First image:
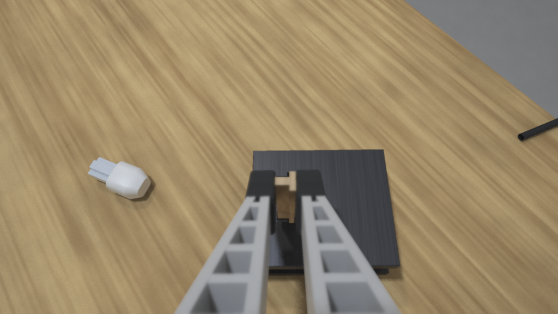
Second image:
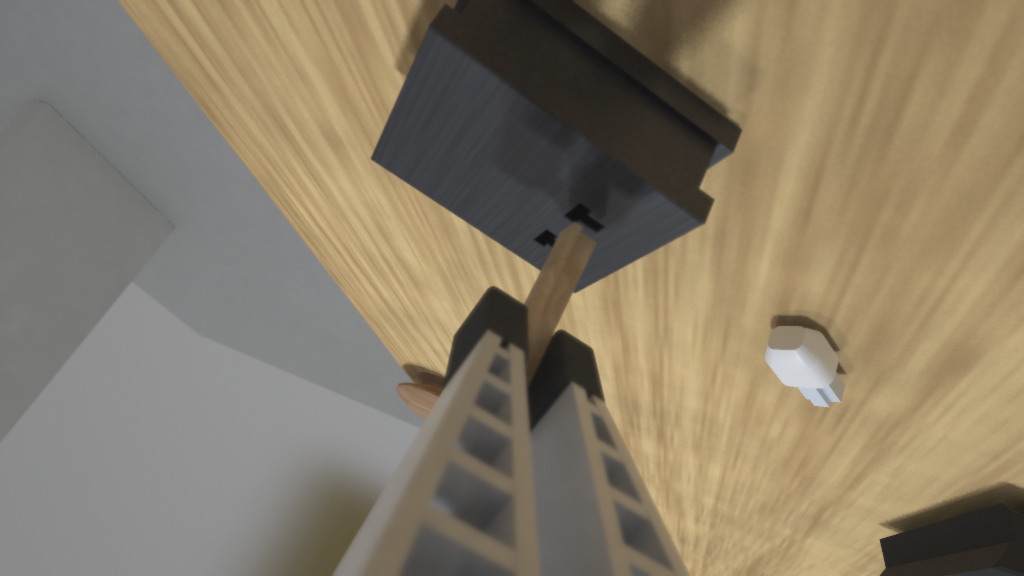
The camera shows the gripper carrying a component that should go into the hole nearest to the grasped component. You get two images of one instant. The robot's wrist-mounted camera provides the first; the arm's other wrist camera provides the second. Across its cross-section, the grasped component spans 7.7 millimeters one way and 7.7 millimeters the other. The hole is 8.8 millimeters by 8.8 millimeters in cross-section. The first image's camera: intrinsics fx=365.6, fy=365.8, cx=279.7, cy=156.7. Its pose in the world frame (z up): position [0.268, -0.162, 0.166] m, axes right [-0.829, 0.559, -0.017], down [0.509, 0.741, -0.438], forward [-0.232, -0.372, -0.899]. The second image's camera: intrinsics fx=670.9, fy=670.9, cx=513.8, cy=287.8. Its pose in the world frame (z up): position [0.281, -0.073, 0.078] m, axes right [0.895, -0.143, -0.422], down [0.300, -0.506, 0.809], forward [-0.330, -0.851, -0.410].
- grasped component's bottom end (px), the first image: (285, 215)
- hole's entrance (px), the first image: (285, 215)
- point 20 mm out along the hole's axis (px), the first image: (285, 202)
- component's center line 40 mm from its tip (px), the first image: (285, 184)
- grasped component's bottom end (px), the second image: (580, 236)
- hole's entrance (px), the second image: (586, 220)
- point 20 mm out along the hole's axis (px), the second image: (553, 286)
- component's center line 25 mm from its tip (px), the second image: (537, 323)
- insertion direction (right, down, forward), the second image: [0.42, -0.81, 0.41]
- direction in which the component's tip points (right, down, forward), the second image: [0.42, -0.81, 0.41]
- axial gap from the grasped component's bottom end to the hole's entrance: 5.7 mm
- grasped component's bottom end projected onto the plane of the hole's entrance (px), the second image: (589, 217)
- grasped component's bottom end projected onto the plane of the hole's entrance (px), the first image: (285, 218)
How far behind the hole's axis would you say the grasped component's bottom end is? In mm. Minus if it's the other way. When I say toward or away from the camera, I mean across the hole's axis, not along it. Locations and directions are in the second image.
-1.6
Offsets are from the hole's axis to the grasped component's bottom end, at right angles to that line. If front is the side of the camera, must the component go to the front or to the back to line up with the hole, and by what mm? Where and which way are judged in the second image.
To the back, 1.6 mm.
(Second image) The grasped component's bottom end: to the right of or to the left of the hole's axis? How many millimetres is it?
right, 0.5 mm
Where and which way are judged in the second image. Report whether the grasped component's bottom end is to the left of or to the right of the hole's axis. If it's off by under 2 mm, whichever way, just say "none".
none
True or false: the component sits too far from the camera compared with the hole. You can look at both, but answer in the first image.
False
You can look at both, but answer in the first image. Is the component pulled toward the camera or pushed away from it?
pulled
